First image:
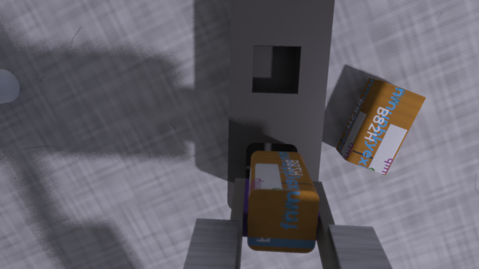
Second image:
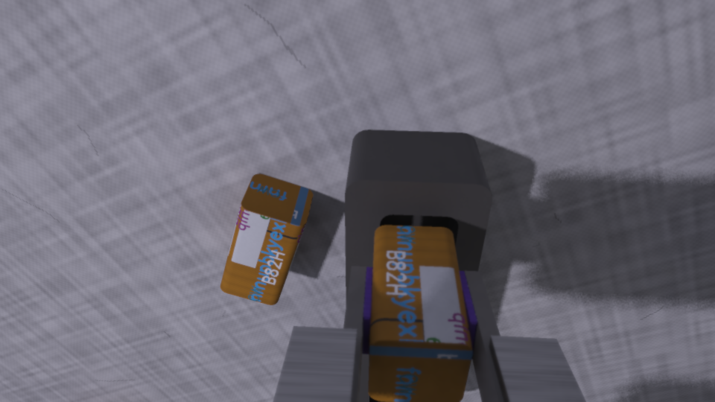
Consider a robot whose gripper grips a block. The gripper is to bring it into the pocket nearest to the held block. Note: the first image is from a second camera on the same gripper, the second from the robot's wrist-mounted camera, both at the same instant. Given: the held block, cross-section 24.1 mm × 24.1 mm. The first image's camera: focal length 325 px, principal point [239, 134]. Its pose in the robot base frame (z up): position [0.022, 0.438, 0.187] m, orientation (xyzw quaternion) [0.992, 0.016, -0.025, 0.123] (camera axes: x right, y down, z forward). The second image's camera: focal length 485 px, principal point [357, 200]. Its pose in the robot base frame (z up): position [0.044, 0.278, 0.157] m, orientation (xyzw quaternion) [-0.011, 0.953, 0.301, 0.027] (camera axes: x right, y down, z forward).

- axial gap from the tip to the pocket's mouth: 6.7 mm
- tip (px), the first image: [275, 175]
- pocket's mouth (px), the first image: [271, 167]
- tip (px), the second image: [411, 255]
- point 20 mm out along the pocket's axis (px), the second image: [419, 289]
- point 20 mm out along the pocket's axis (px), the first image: [272, 183]

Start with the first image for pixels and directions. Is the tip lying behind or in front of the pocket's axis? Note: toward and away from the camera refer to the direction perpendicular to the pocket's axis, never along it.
behind

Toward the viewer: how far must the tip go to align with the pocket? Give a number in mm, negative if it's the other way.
1.7
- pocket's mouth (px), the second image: [417, 245]
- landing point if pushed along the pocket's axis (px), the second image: [411, 242]
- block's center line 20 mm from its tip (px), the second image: [414, 302]
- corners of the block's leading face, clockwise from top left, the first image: [251, 150], [302, 152], [299, 199], [249, 197]

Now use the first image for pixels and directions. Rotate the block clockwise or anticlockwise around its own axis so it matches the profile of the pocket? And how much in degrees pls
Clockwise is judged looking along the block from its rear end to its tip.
0°
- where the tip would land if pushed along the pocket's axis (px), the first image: [274, 170]
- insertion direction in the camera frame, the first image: [0.05, -0.24, 0.97]

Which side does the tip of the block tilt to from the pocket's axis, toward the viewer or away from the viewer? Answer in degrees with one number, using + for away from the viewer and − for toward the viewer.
0
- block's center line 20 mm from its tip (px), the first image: [278, 193]
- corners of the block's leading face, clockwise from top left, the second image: [374, 224], [454, 227], [445, 284], [373, 281]
